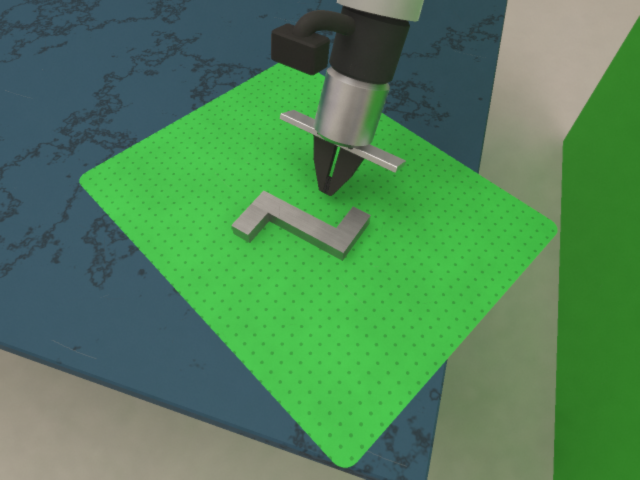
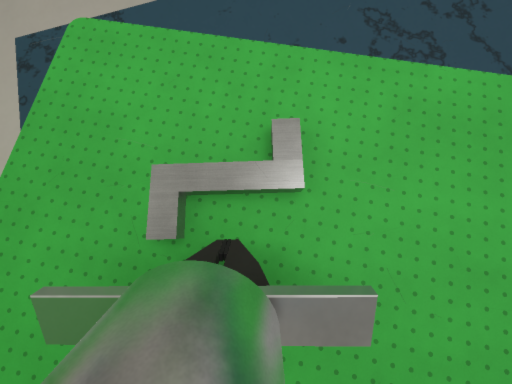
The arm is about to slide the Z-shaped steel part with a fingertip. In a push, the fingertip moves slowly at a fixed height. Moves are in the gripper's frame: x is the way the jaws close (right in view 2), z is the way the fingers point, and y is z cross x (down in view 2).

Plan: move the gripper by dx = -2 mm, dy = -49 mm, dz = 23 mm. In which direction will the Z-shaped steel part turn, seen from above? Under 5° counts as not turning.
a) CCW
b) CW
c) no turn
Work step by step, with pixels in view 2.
The push goes from (228, 242) to (226, 166).
In view 2, it goes mostly up.
The center of mass is at (228, 178).
The push's line passes through the center of mass.
Pushing up, through the center of mass, slides it with almost no turn.
Answer: c
